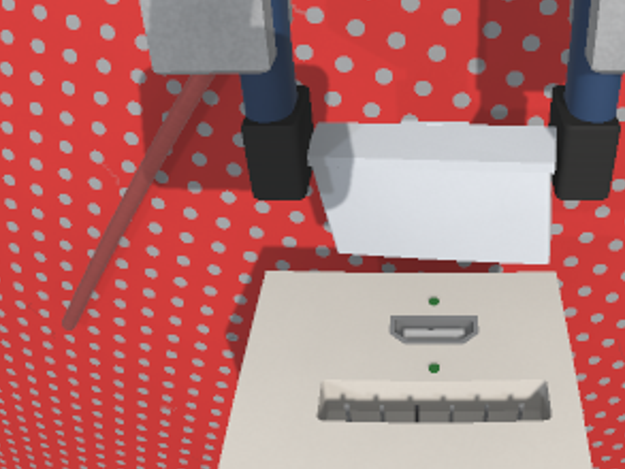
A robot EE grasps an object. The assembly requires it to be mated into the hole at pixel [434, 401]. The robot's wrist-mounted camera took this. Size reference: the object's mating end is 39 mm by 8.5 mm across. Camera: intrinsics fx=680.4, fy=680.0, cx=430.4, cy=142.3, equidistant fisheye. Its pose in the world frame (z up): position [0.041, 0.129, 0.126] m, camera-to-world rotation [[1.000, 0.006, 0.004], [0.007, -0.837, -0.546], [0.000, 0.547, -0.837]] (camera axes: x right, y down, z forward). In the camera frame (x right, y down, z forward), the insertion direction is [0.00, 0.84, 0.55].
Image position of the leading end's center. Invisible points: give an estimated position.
[443, 243]
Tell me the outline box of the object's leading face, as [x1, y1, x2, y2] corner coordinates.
[336, 221, 551, 265]
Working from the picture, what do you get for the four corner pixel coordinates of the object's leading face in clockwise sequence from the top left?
[348, 221], [551, 230], [549, 265], [336, 254]
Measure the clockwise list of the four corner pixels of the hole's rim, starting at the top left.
[321, 379], [546, 379], [552, 420], [316, 420]
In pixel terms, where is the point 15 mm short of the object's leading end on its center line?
[434, 183]
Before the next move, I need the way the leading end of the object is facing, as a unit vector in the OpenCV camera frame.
[0.11, 0.77, 0.62]
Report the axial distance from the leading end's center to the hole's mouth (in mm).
13.5
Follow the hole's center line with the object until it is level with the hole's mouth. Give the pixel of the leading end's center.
[442, 294]
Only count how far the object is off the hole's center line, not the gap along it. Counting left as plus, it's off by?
-1.3 mm
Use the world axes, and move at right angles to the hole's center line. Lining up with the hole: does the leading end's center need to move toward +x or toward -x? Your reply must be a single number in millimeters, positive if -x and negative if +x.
1.7
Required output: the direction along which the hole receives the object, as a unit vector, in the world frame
[0.01, -1.00, 0.00]
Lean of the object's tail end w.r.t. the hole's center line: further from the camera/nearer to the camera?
Nearer
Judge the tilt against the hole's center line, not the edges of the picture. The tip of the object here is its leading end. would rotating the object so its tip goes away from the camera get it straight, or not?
no
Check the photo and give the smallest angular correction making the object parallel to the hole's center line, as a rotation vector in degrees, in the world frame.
[-6, 0, -6]
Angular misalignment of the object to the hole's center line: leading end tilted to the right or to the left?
Right
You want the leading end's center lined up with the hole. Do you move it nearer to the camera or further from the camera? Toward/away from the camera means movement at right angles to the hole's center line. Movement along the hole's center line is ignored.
Nearer
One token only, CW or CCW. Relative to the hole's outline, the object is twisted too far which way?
CW
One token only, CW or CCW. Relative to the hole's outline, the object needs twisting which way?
CCW
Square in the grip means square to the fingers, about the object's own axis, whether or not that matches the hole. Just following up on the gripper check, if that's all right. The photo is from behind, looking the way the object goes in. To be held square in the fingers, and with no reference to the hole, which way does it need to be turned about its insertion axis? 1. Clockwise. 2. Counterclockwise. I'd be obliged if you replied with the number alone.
2
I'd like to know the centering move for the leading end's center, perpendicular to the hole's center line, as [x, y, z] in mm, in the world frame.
[-1.7, 0.0, 25.8]
